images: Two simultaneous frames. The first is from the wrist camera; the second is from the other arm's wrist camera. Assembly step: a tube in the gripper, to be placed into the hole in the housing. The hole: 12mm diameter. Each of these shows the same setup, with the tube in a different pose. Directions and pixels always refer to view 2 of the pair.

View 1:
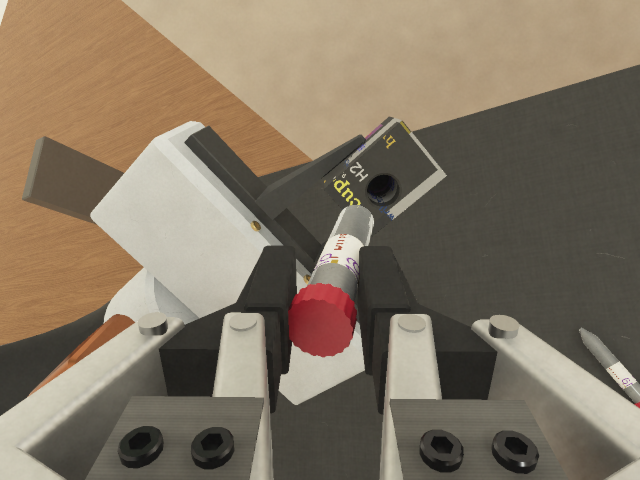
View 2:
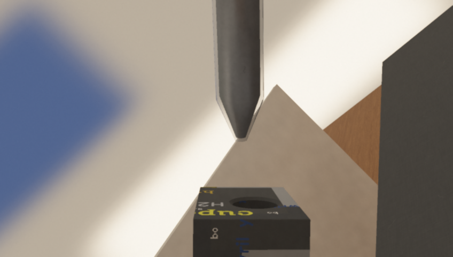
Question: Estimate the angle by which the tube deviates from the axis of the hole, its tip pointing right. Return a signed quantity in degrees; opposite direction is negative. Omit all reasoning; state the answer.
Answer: 2
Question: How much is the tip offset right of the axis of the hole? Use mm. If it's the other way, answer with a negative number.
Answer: -3.6
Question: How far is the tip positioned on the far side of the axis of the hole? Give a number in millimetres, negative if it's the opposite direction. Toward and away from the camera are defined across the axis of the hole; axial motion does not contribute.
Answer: -9.4
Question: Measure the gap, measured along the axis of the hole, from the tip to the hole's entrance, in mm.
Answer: 16.9

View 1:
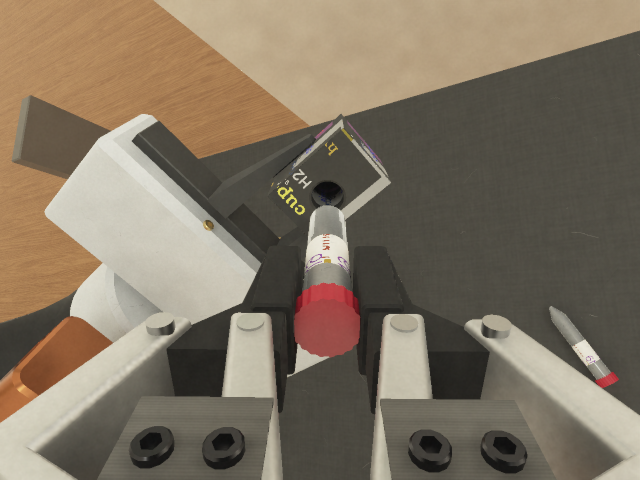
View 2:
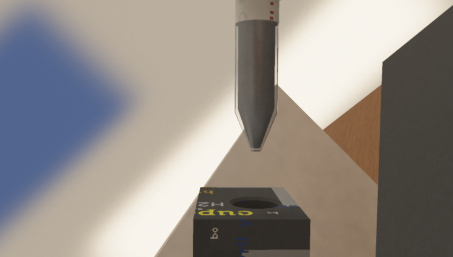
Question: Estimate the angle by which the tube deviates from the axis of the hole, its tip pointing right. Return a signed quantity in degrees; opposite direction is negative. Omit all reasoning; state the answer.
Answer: 0
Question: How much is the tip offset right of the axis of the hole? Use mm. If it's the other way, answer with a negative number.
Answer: 0.0
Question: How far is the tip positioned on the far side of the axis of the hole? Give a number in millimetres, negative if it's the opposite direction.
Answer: 0.0
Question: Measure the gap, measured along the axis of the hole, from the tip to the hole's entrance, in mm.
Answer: 13.4

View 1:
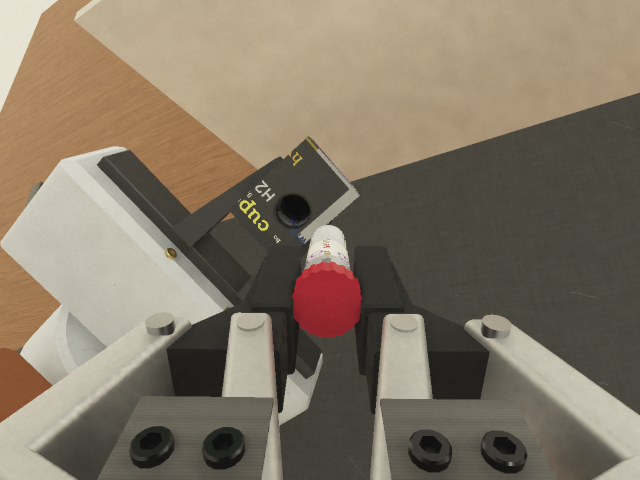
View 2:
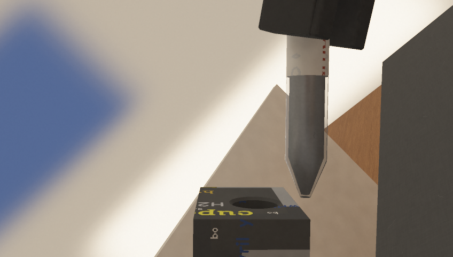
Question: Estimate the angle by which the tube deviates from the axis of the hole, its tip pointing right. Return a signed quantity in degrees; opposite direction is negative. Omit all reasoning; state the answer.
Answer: 0
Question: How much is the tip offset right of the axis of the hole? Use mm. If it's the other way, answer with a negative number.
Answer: 13.2
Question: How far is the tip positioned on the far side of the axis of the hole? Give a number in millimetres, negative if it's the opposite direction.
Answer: 5.8
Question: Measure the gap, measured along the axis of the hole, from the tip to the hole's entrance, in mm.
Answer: 0.6

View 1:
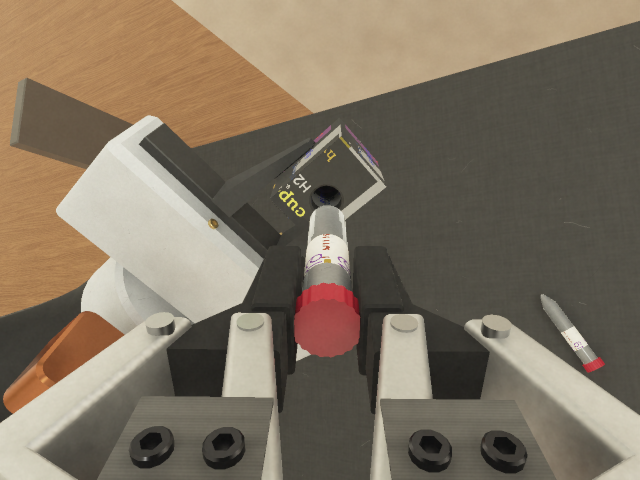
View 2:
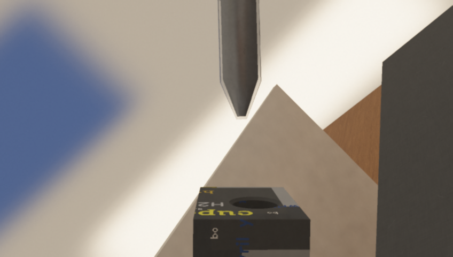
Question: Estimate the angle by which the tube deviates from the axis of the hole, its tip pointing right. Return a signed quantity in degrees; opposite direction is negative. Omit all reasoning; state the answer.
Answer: 2
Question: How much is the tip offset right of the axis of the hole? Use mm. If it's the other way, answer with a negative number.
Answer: -3.7
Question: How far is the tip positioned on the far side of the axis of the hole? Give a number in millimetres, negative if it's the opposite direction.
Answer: 3.3
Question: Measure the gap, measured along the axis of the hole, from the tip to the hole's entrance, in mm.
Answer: 21.4

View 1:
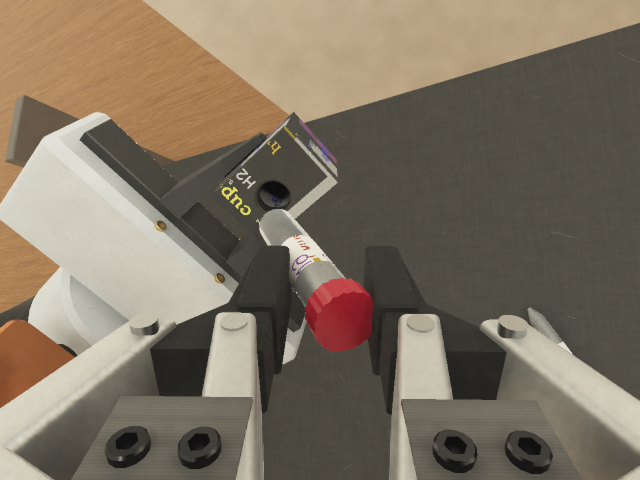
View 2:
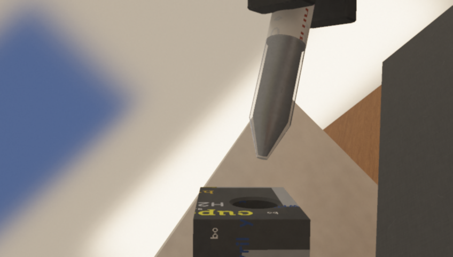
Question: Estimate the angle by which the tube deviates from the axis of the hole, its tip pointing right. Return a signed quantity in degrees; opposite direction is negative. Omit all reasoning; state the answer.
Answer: -11
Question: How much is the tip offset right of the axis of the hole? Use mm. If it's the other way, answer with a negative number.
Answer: 1.7
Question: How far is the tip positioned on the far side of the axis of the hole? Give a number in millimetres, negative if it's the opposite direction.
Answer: -1.2
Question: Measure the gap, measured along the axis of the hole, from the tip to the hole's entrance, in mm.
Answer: 11.6

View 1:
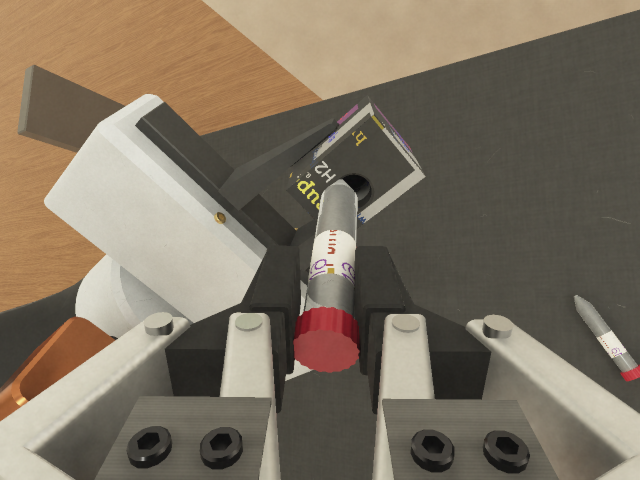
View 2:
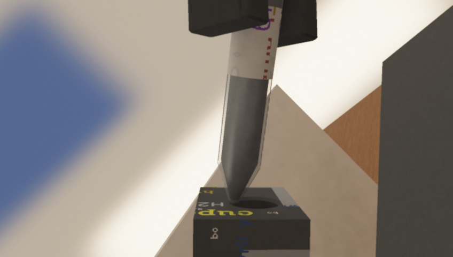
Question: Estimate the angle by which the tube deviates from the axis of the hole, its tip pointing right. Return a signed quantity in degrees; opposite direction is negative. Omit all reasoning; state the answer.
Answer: -6
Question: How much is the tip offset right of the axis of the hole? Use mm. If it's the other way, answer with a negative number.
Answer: -5.3
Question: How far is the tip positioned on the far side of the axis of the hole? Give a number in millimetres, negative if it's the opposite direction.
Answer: -1.1
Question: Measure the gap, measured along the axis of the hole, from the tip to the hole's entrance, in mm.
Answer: 0.4
